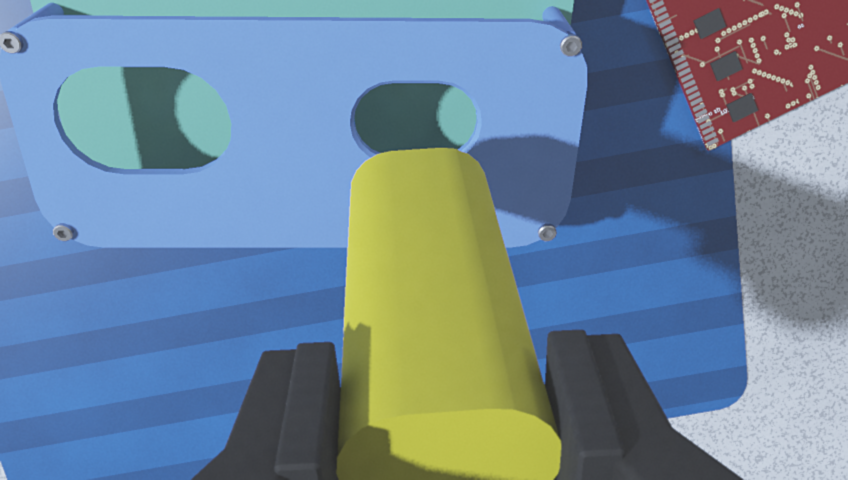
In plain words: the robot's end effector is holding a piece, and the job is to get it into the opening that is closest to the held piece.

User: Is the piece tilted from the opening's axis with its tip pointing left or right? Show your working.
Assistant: Tip at [418, 190]
50 mm back along its center line: [434, 329]
If it were straight, that would be at [426, 329]
The difference has a component of 8.1 px right
At about 5.81 px/mm, that's 8.1 / 5.81 = 1.4 mm
Its tail end leans asin(1.4 / 50) = 2° that way, so its tip points left
=> left

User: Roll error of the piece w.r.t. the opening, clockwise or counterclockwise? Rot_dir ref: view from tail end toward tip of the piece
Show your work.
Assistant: Across its tip, its midline runs from [351, 194] to [485, 185]
Matched to the opening, that would run from [351, 190] to [485, 189]
So it's rolled about 4° counterclockwise
=> counterclockwise

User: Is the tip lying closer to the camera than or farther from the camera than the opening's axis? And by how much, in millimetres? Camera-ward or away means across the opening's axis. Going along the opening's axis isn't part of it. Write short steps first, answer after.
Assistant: Tip at [418, 190], opening at [415, 123]
Gap along the axis ≈ 27.3 mm
Pushed straight in, it lands at [415, 139]
Its miss has a component of 16.2 px farther from the camera
Scale that way ≈ 3.55 px/mm
Offset = 16.2 / 3.55 = 4.6 mm
=> farther, 4.6 mm

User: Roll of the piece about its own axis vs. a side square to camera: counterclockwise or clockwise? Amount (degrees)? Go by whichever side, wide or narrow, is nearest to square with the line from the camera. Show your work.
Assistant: Across its tip, its midline runs from [351, 194] to [485, 185]
Square to the camera, that would run from [351, 197] to [485, 182]
So it's rolled about 3° clockwise
=> clockwise, 3°
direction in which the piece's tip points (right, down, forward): [-0.05, -0.52, 0.85]
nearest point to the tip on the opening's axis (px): [418, 172]
